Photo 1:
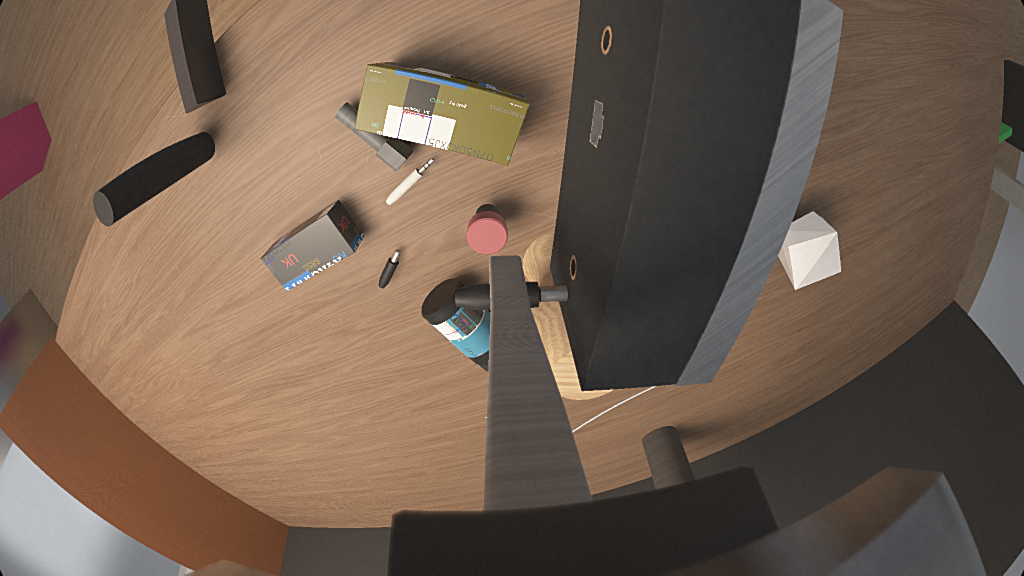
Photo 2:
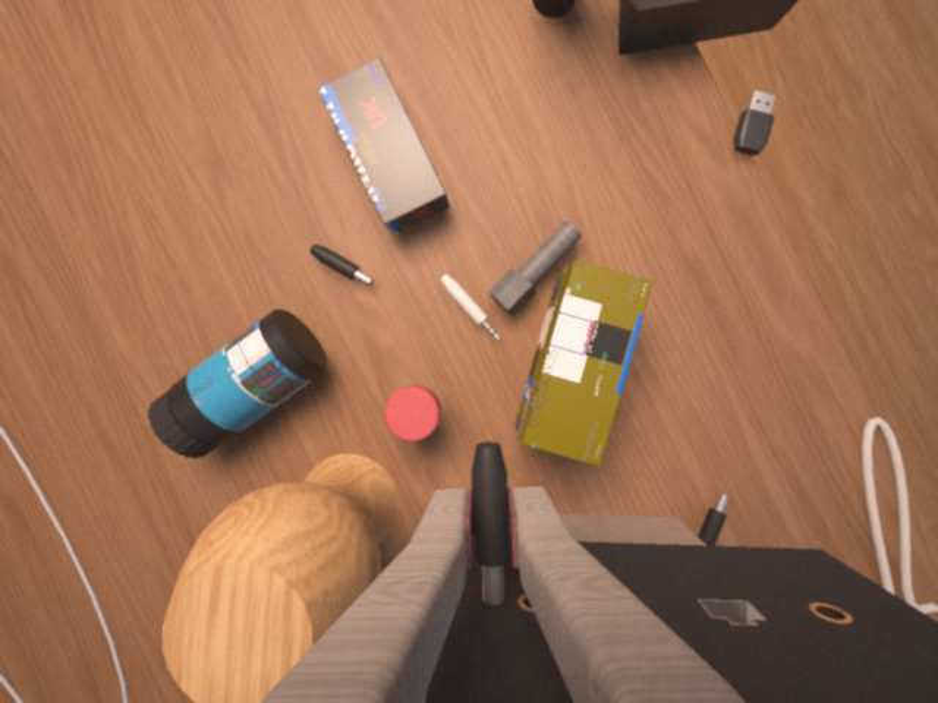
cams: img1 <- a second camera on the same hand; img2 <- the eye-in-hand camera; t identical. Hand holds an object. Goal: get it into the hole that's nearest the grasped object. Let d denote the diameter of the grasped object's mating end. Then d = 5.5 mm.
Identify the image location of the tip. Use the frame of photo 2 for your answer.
x=493, y=601
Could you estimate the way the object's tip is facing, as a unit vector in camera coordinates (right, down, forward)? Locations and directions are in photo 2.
[0.04, 1.00, 0.00]
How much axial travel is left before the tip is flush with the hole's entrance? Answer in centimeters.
0.03 cm
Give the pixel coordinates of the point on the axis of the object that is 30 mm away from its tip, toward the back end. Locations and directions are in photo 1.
x=483, y=296
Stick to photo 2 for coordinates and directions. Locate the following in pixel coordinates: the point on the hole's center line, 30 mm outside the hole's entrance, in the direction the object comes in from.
x=537, y=483
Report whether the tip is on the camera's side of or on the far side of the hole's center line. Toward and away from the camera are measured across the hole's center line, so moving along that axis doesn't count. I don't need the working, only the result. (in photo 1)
far side
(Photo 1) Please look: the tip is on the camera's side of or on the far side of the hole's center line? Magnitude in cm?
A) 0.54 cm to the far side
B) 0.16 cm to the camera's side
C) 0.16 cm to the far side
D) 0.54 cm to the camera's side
A
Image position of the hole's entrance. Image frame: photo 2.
x=534, y=602
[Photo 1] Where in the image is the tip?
x=568, y=293
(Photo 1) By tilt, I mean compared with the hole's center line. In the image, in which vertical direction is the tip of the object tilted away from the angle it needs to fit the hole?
Up
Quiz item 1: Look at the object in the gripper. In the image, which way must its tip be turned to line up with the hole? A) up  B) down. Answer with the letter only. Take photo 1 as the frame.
B
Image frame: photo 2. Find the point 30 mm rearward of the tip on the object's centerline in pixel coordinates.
x=489, y=482
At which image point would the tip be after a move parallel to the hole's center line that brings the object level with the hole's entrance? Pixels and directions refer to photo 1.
x=569, y=293
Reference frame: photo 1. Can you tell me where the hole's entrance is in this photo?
x=573, y=267
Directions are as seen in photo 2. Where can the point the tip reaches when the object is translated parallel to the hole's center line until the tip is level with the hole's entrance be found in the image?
x=493, y=602
